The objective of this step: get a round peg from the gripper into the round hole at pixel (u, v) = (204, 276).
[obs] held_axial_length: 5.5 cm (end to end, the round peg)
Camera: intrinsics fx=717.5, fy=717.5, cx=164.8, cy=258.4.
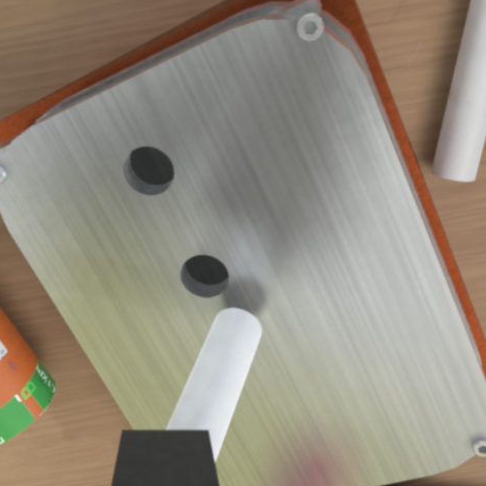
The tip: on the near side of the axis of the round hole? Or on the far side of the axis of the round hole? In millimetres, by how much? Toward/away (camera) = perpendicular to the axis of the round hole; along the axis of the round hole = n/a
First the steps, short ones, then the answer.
Tip at (238, 326), round hole at (204, 276)
Gap along the axis ≈ 5.9 mm
Pushed straight in, it lands at (241, 312)
Its miss has a component of 24.8 px to the far side
Scale that way ≈ 3.94 px/mm
Offset = 24.8 / 3.94 = 6.3 mm
Answer: far side, 6.3 mm

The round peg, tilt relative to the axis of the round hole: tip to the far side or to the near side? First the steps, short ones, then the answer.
If it were straight, the round peg would be seen about 34° from end-on
It's seen about 44° from end-on
Its rear end leans 44 - 34 = 10° to the far side, so its tip points to the near side
Answer: near side

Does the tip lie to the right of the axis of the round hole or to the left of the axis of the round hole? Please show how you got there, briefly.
Tip at (238, 326), round hole at (204, 276)
Gap along the axis ≈ 5.9 mm
Pushed straight in, it lands at (241, 312)
Its miss has a component of 44.6 px right
Scale that way ≈ 4.66 px/mm
Offset = 44.6 / 4.66 = 9.6 mm
Answer: right

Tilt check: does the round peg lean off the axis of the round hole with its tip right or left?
right
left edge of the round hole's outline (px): (180, 270)
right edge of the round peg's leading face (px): (261, 335)
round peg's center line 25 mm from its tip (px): (202, 414)
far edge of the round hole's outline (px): (199, 296)
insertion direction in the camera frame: [0.21, -0.47, 0.86]
